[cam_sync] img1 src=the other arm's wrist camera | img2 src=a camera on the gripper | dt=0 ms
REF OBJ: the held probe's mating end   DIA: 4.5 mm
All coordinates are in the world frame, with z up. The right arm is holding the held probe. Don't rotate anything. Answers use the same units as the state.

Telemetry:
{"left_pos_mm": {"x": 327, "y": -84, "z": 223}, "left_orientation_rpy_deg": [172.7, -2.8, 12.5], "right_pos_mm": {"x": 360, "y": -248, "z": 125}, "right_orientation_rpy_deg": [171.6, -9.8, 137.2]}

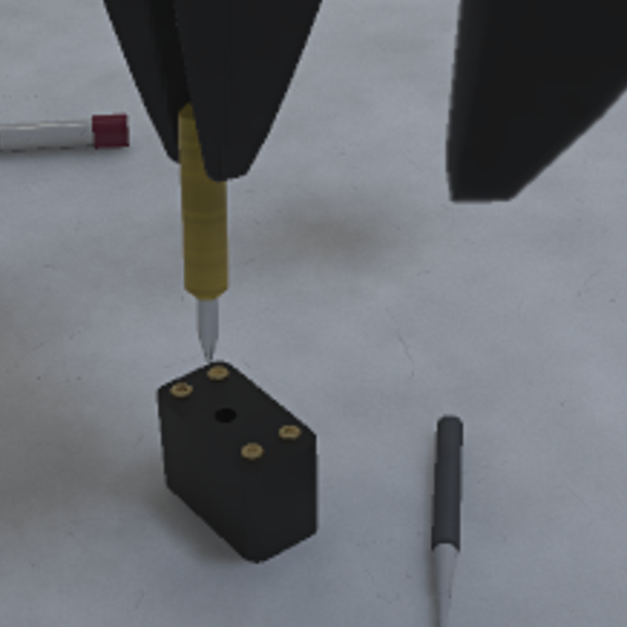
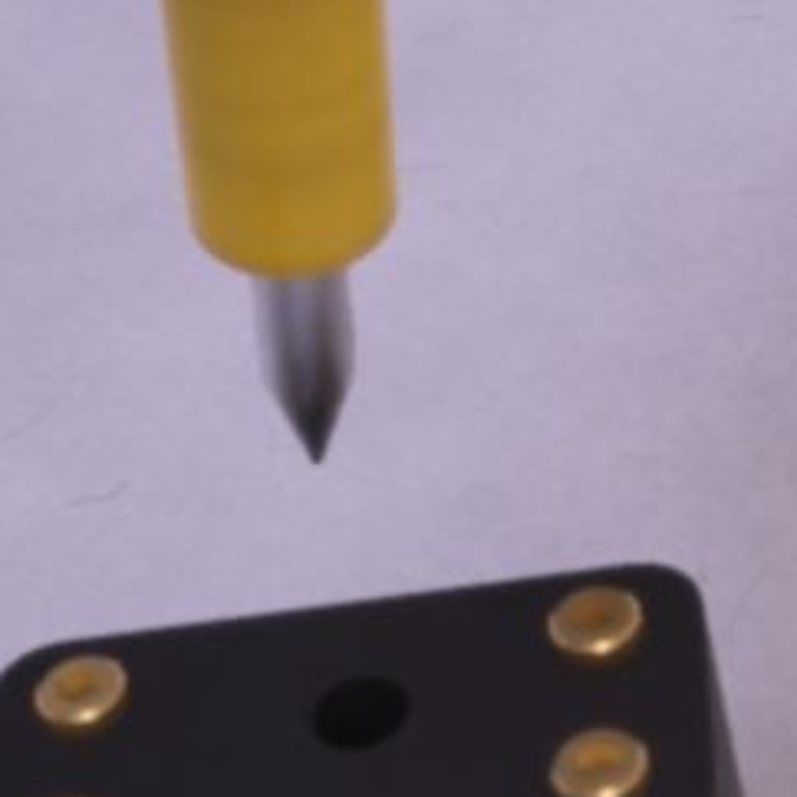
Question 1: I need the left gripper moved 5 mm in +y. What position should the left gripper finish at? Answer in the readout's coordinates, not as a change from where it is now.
{"x": 327, "y": -79, "z": 223}

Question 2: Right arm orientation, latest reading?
[171.6, -9.8, 137.2]
